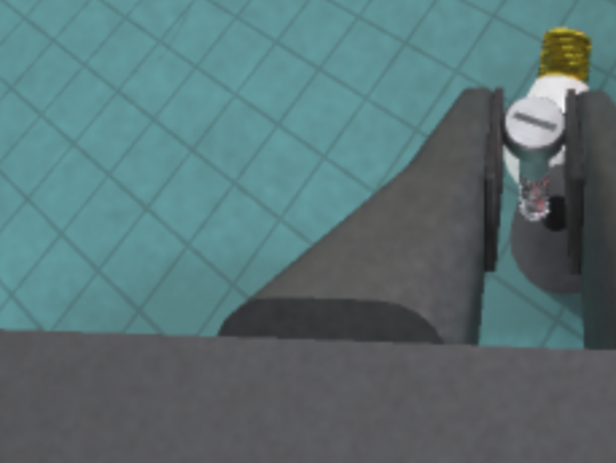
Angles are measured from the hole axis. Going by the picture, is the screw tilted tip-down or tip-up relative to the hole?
tip-down
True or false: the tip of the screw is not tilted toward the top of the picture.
True
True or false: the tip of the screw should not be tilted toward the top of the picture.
False
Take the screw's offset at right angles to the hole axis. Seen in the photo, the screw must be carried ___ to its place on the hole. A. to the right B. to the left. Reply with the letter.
A
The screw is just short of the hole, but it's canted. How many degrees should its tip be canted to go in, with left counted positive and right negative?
-13°
